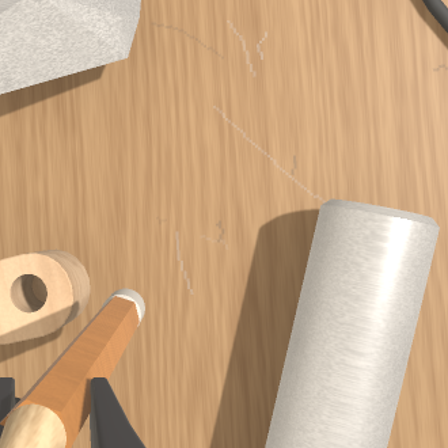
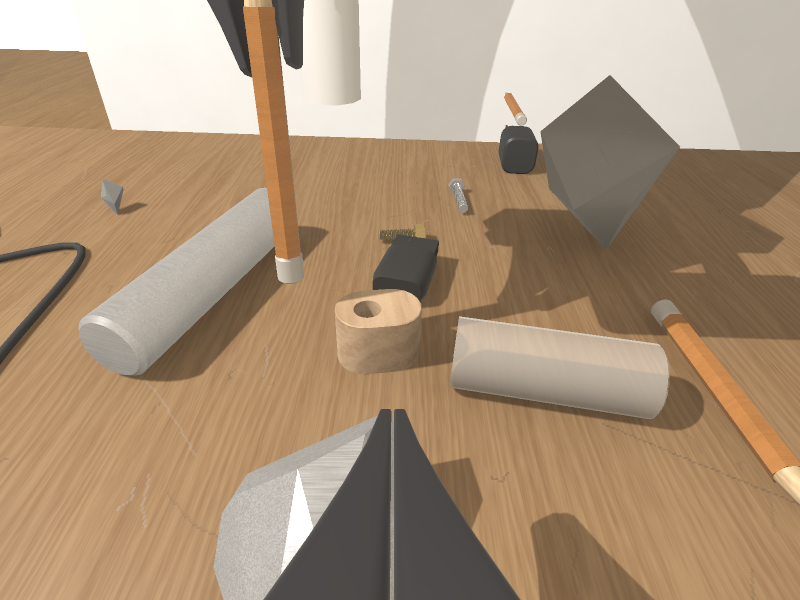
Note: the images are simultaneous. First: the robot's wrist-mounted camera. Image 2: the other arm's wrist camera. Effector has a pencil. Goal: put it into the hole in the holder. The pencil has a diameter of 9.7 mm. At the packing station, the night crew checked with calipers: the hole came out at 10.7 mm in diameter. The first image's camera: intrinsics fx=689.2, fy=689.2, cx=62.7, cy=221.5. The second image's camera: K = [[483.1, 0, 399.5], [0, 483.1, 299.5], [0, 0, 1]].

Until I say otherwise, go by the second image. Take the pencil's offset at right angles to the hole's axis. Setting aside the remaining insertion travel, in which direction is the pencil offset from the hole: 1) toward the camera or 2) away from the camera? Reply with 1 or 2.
2

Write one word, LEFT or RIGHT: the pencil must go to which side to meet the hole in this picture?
RIGHT

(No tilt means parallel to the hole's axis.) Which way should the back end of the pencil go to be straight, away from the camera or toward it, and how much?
Toward the camera, 3.9 degrees.

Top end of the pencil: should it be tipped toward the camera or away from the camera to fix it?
toward
